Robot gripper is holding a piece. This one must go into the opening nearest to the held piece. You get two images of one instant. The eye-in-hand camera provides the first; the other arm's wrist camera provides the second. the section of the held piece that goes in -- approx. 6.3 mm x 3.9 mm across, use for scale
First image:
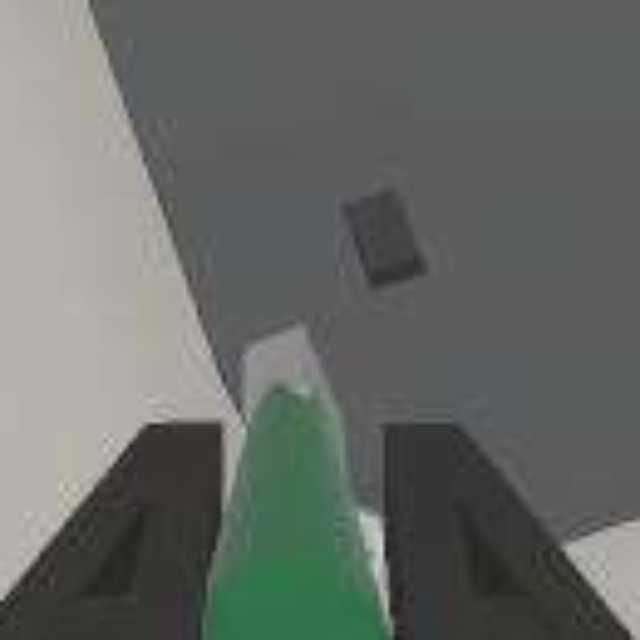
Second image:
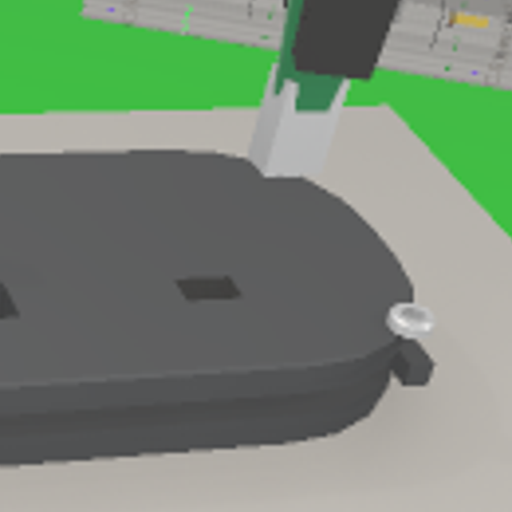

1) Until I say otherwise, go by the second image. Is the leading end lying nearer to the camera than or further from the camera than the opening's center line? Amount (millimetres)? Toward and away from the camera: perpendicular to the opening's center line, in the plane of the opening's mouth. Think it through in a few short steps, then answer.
The second image: leading end at (283, 166), opening at (208, 288)
The first image: leading end at (293, 380), opening at (384, 239)
Let g be the gap along the axis, d the offset away from the second image's camera, and s the offset to the right in the second image
s ≈ 4.2 mm
In the second image it looks 12.9 mm out along the axis: 0.86 g + 0.51 d - 0.01 s = 12.9
In the first image it looks -7.0 mm across the axis (right is positive): 0.94 d - 0.34 s = -7.0
Solving: g = 18.6 mm, d = -5.9 mm
=> 5.9 mm nearer
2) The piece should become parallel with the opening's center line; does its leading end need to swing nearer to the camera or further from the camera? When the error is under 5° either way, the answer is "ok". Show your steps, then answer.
If it were straight, the piece would be seen about 64° from end-on
It's seen about 65° from end-on
Its rear end leans 65 - 64 = 1° further from the camera, so its leading end points nearer to the camera
=> ok
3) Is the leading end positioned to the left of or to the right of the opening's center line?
right
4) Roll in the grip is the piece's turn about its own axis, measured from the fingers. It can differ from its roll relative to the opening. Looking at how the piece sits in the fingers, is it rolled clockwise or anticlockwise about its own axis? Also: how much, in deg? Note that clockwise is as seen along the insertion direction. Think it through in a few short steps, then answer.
Across its leading end, its midline runs from (254, 167) to (311, 165)
Square in the fingers, that would run from (251, 161) to (314, 171)
So it's rolled about 22° anticlockwise
=> 22° anticlockwise
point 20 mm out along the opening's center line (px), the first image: (400, 341)
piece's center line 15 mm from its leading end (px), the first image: (297, 496)
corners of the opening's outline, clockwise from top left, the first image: (341, 205), (396, 186), (426, 272), (371, 292)
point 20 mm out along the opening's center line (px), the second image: (252, 116)
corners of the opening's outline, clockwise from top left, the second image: (173, 279), (229, 276), (244, 297), (187, 301)
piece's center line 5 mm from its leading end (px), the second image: (297, 118)
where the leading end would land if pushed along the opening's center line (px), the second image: (239, 325)
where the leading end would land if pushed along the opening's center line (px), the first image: (293, 280)
